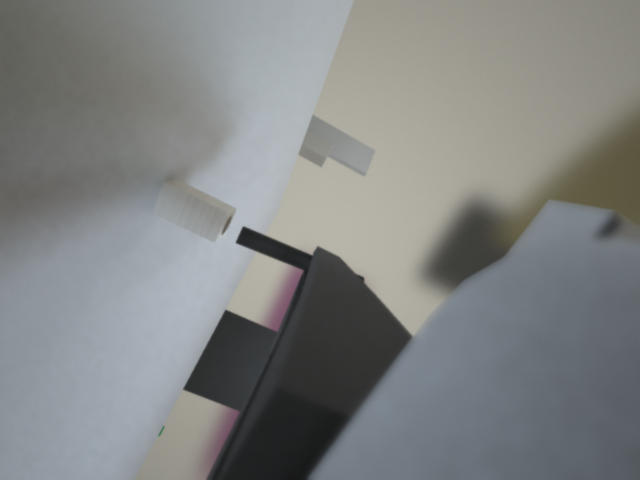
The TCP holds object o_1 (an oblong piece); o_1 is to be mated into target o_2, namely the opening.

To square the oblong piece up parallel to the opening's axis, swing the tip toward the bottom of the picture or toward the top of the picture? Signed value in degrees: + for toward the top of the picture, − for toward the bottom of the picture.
3
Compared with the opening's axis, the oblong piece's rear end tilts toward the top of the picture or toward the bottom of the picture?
Up
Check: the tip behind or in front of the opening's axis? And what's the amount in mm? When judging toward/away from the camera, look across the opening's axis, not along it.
Unclear from this view: somewhere between 7.0 mm in front and 3.0 mm behind. A closer look or another angle would help.
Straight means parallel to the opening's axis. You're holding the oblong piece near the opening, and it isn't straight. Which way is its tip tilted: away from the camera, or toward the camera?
toward
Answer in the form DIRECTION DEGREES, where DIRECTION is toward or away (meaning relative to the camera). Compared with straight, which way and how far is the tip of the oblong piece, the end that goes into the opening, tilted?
toward 10
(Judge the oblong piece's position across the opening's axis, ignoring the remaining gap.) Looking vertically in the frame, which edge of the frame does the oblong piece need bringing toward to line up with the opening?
The top edge
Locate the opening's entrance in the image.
(226, 225)
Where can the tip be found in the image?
(239, 234)
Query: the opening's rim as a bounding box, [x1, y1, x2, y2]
[221, 215, 231, 235]
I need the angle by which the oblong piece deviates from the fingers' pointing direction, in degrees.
100
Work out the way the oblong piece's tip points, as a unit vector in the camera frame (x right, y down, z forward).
[-0.87, -0.39, -0.30]
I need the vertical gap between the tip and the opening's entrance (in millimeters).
7.2
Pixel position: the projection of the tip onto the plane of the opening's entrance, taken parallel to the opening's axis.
(225, 228)
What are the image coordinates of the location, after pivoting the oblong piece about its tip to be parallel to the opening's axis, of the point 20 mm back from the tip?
(275, 252)
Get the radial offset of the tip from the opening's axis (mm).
1.5
